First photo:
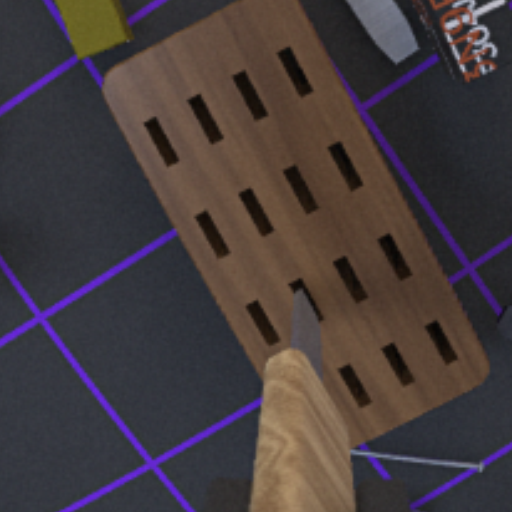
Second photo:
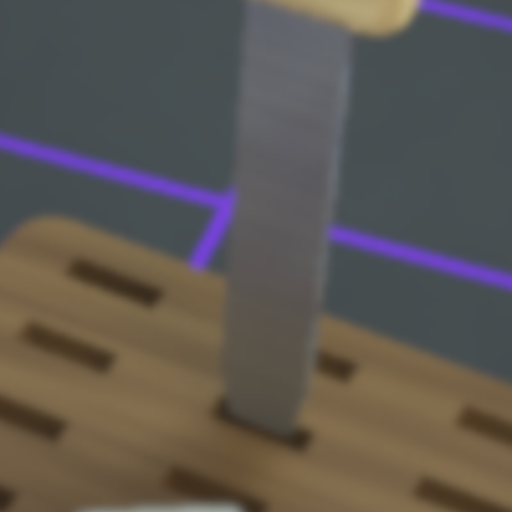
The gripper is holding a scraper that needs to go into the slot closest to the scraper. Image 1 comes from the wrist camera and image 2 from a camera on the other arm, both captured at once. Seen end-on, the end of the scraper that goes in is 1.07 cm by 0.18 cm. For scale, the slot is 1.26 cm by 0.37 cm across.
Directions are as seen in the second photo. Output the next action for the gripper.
It's lined up and straight, so slide it straight in.
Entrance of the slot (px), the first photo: (306, 301)
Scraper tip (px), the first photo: (307, 302)
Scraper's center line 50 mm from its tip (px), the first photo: (307, 375)
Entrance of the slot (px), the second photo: (261, 423)
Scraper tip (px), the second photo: (260, 423)
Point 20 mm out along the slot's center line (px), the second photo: (273, 303)
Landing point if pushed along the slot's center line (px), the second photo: (260, 424)
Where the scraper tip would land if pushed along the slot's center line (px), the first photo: (307, 302)

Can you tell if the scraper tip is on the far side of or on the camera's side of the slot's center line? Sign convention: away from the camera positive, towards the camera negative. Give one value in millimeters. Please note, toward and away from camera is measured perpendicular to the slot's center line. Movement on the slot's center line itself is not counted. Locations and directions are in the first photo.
0

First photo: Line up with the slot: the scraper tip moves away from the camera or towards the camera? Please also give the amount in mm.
0 mm
